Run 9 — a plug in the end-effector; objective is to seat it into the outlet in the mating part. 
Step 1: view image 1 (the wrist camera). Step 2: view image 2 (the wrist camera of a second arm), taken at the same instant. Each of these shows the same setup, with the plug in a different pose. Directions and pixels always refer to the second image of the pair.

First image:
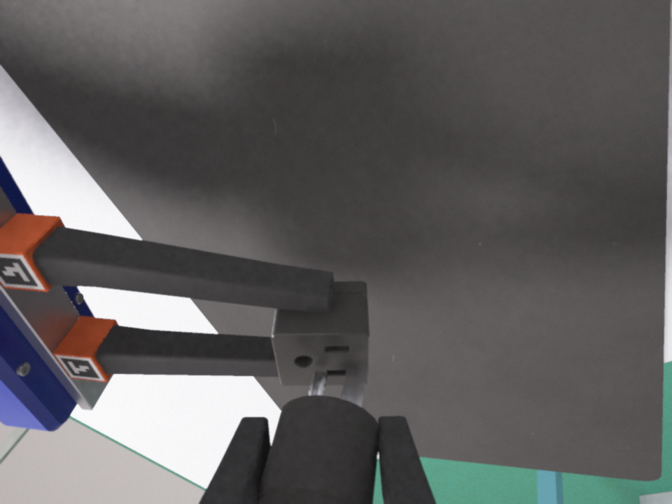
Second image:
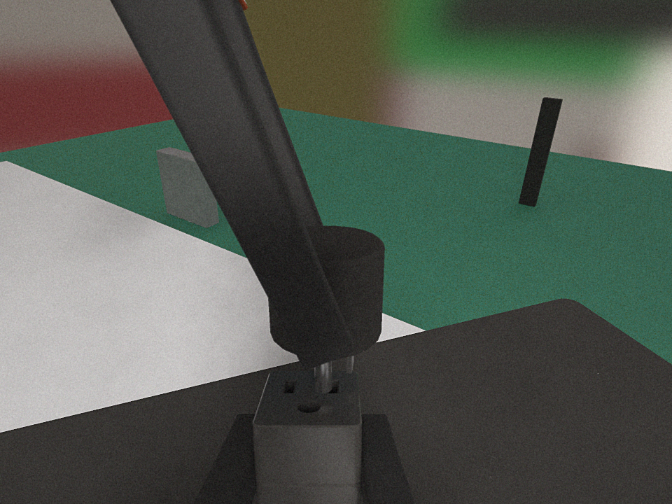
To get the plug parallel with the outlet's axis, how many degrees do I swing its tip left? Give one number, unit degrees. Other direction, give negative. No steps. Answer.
0
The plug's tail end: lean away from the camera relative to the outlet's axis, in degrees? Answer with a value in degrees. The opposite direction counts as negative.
-9
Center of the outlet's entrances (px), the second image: (310, 395)
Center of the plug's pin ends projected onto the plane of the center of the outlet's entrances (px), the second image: (326, 386)
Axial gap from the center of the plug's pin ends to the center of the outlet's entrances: 3.1 mm

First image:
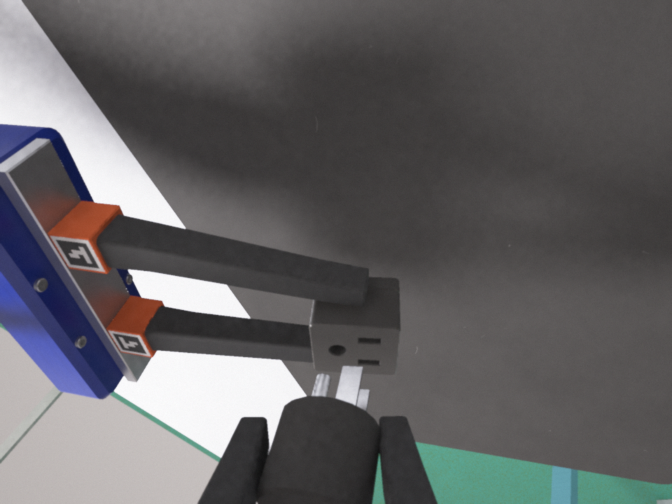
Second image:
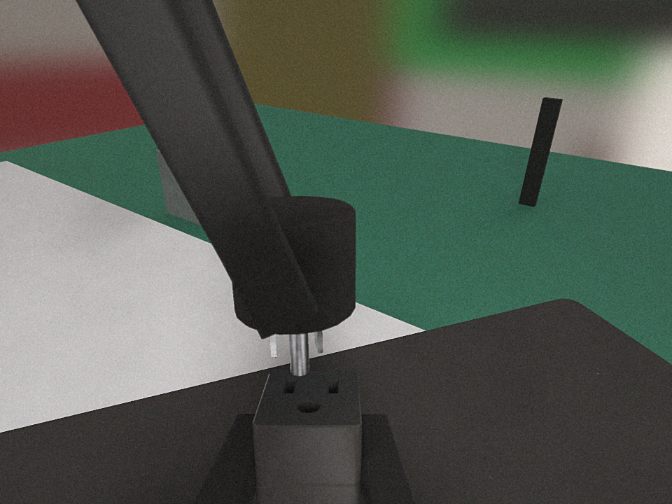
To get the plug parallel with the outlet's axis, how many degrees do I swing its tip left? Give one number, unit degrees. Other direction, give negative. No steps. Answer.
1
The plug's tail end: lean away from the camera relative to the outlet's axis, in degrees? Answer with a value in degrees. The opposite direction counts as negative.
-7
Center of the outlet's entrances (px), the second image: (310, 395)
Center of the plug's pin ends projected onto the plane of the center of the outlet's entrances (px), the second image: (299, 401)
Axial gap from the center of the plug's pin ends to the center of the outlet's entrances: 12.4 mm
